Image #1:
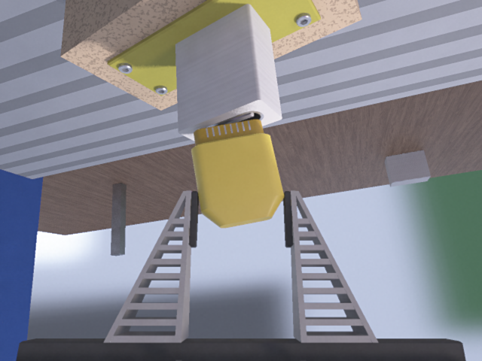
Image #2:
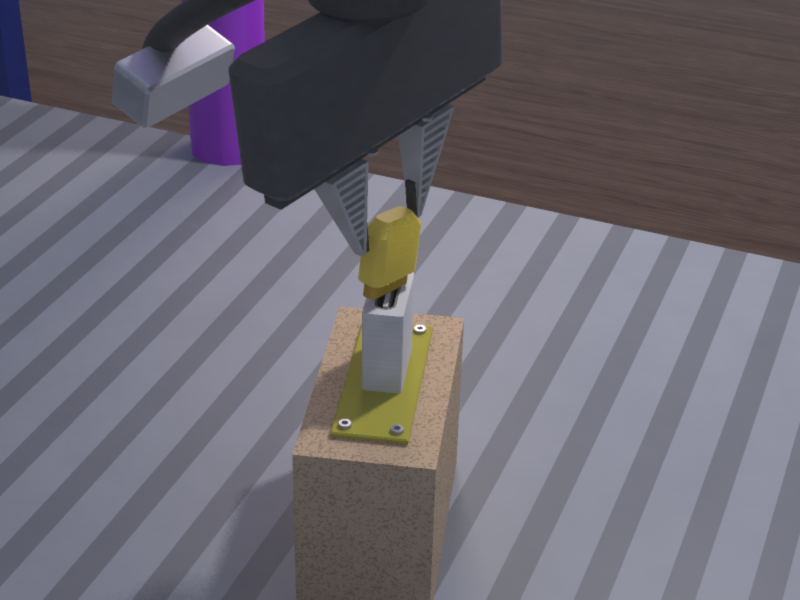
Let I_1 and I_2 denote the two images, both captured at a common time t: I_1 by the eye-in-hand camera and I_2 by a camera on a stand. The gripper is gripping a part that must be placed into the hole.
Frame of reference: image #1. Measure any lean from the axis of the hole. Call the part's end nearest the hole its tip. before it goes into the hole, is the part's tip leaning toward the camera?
yes

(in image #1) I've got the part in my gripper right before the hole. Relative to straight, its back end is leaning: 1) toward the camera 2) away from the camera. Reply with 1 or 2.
2

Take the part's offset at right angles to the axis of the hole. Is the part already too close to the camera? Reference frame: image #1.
Yes

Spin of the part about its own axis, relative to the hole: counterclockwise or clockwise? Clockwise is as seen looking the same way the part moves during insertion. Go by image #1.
clockwise

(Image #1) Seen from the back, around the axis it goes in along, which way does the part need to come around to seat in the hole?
Counterclockwise

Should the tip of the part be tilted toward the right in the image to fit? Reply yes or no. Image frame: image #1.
yes

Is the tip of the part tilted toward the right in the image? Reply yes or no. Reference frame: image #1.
no
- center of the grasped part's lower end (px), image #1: x=227, y=127
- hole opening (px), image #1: x=229, y=125
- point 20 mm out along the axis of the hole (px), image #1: x=233, y=175
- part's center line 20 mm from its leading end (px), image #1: x=237, y=178
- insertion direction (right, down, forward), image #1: [-0.09, -0.95, 0.31]
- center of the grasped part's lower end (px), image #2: x=385, y=288
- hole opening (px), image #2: x=388, y=292
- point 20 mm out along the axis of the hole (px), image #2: x=389, y=252
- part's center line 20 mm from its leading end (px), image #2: x=390, y=247
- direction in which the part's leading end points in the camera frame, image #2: [-0.11, 0.86, 0.50]
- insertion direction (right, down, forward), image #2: [-0.02, 0.83, 0.55]
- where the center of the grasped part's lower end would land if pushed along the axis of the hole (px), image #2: x=385, y=291
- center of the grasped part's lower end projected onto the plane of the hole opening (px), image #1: x=227, y=124

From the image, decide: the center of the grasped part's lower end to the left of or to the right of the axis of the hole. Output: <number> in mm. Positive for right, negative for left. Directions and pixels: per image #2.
-2

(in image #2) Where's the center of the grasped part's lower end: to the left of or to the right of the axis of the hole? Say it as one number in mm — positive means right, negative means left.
-2
